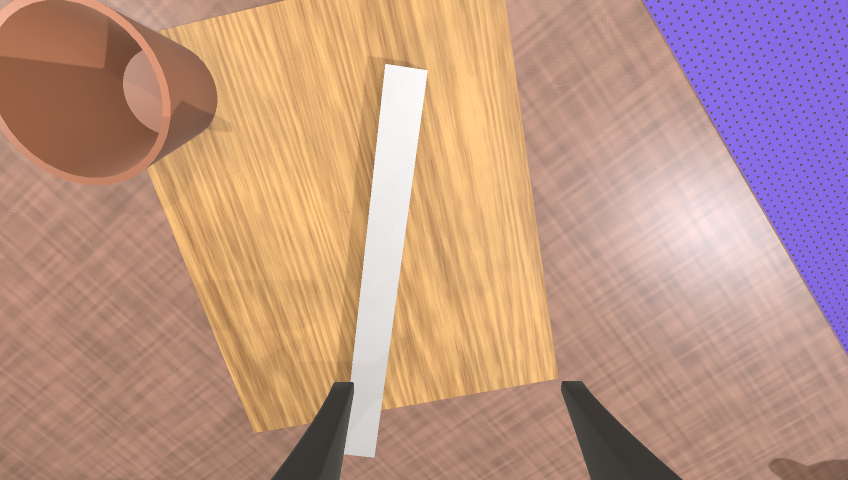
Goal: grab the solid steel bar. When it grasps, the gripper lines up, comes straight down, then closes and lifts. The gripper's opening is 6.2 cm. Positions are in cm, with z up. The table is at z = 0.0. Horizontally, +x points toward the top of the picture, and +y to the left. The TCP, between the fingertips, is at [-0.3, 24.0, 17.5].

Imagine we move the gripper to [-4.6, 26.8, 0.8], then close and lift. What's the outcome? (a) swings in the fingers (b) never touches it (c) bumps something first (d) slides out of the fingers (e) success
e
